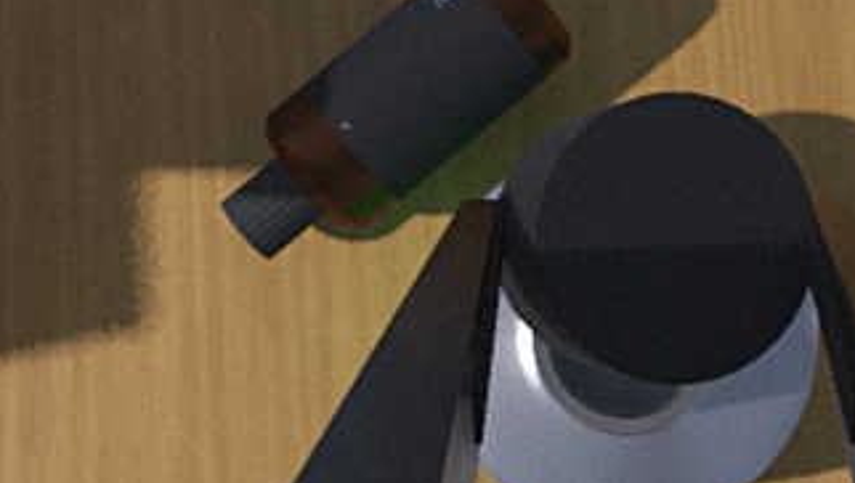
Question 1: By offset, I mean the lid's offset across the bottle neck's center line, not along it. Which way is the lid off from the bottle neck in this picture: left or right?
left
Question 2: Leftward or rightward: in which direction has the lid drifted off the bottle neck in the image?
Leftward
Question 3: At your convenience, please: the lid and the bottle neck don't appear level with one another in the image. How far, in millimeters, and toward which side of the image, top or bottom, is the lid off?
Toward the top, 13 mm
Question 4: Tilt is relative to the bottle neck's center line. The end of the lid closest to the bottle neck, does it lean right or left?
It leans left.
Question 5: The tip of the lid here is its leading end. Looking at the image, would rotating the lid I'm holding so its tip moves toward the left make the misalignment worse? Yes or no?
Yes
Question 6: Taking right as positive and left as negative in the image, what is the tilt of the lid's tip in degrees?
-14°
